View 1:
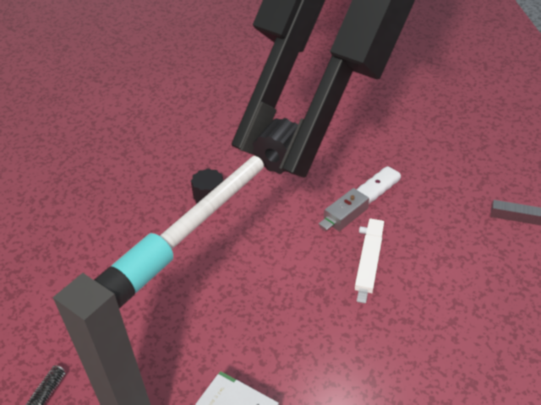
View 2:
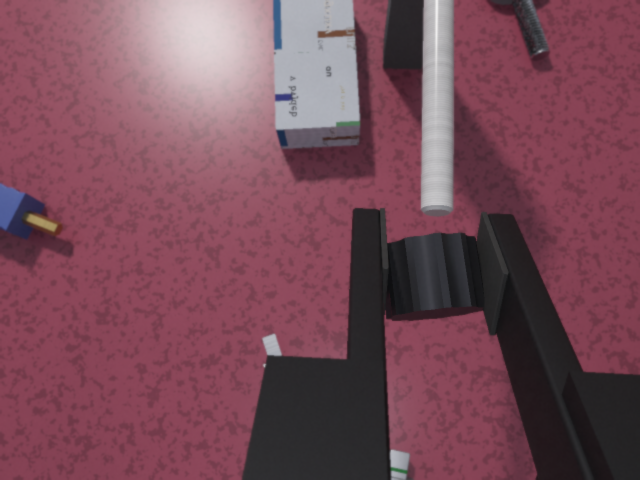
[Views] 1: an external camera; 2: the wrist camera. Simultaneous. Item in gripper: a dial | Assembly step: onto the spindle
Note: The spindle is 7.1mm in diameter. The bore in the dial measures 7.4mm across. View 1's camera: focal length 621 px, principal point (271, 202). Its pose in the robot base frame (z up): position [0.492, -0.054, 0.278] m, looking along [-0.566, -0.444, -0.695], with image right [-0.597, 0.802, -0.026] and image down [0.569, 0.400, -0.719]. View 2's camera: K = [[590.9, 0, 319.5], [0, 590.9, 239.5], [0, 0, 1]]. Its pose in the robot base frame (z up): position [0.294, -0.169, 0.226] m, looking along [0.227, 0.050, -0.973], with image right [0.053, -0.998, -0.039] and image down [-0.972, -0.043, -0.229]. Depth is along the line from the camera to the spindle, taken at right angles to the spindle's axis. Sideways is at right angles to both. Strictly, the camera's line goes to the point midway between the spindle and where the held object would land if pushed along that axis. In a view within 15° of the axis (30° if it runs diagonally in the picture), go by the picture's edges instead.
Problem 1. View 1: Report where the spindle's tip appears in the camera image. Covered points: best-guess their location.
(258, 162)
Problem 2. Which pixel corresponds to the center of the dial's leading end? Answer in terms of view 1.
(272, 155)
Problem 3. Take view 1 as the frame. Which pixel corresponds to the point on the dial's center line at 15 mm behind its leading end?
(287, 136)
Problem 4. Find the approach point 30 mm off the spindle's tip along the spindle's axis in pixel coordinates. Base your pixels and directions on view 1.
(297, 128)
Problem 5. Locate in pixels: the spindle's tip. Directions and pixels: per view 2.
(437, 213)
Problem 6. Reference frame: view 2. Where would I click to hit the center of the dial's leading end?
(426, 245)
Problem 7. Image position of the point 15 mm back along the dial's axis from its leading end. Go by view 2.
(435, 314)
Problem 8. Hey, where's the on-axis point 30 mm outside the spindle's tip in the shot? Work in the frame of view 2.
(435, 351)
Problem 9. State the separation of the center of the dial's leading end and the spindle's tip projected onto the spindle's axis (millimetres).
7 mm
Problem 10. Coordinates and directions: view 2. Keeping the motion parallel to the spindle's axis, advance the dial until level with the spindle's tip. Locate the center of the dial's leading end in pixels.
(426, 212)
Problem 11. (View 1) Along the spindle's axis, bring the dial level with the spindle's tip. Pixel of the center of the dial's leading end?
(262, 164)
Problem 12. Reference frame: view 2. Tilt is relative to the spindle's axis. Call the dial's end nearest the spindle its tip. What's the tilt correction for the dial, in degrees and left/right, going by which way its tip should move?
8° right
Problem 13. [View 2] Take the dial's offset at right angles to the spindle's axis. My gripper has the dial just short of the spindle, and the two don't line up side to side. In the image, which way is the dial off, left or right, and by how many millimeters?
Left, 2 mm
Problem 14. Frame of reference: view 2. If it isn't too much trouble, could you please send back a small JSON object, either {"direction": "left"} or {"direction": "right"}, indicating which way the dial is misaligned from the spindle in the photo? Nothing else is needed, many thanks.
{"direction": "left"}
